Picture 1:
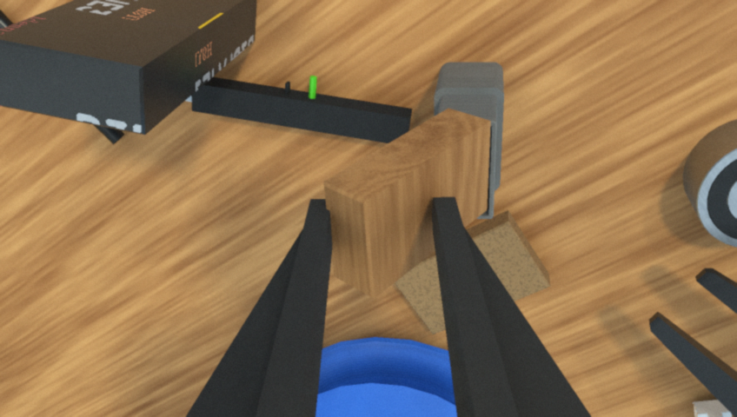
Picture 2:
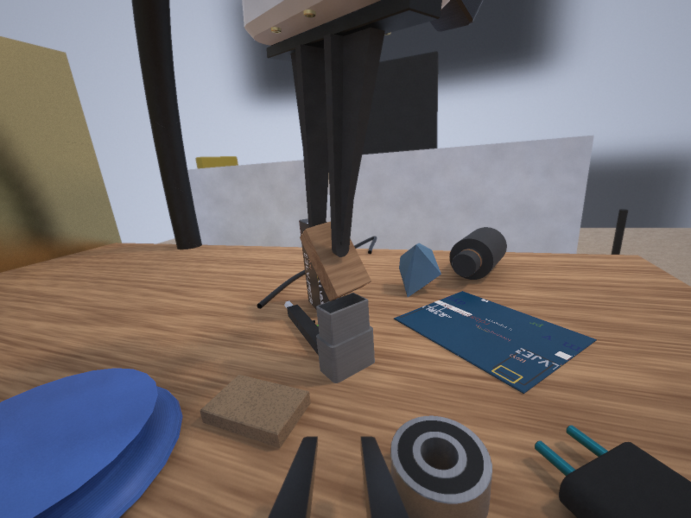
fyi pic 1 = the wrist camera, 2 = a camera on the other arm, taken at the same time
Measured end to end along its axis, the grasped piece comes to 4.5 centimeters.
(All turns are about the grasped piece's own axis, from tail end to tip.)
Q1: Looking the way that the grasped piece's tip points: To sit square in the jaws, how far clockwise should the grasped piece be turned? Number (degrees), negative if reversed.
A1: 3
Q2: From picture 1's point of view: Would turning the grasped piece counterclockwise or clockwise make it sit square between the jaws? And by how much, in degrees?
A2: 3° clockwise
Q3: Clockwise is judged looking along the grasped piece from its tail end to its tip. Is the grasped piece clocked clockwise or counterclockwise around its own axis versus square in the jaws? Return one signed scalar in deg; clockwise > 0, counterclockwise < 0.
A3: -3
